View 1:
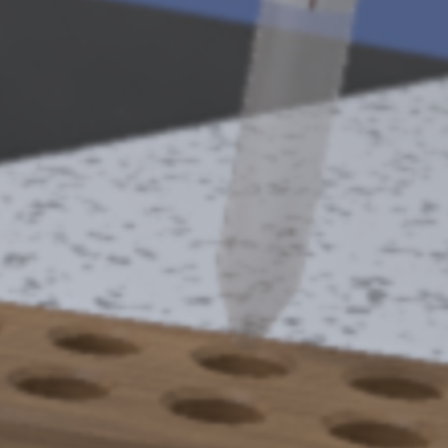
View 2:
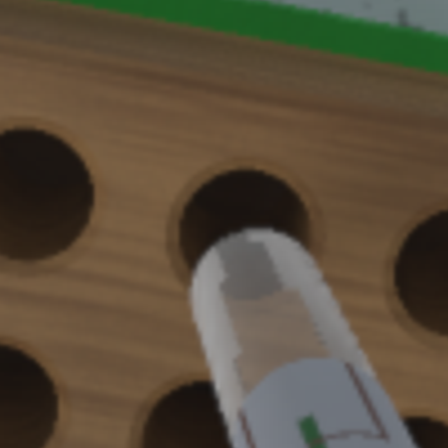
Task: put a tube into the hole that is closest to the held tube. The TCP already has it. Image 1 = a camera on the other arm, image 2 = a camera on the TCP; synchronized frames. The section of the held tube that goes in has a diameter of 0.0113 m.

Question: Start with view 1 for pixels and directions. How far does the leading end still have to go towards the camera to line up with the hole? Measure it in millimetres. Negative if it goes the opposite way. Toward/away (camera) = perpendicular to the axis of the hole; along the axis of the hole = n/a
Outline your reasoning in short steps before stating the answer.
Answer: Leading end at (244, 345), hole at (244, 360)
Gap along the axis ≈ 2.6 mm
Pushed straight in, it lands at (243, 364)
Its miss has a component of 4.5 px nearer to the camera
Scale that way ≈ 2.25 px/mm
Offset = 4.5 / 2.25 = 2.0 mm
Final answer: -2.0

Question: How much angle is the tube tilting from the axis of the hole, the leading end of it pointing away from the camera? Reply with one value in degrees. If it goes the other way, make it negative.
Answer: 3

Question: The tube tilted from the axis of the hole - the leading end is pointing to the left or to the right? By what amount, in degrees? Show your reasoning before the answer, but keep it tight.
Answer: Leading end at (244, 345)
30 mm back along its center line: (285, 128)
If it were straight, that would be at (266, 123)
The difference has a component of 19.6 px to the right
At about 7.93 px/mm, that's 19.6 / 7.93 = 2.5 mm
Its rear end leans asin(2.5 / 30) = 5° that way, so its leading end points to the left
Final answer: 5° left
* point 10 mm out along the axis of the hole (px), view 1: (251, 288)
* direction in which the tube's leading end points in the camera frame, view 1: [-0.12, 0.94, 0.32]
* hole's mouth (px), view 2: (245, 237)
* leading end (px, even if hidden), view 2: (244, 264)
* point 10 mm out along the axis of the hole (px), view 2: (248, 259)
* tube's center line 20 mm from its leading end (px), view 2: (270, 327)
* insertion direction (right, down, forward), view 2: [-0.04, -0.28, 0.96]
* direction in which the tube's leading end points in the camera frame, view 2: [-0.12, -0.33, 0.94]
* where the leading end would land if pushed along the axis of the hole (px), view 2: (243, 259)
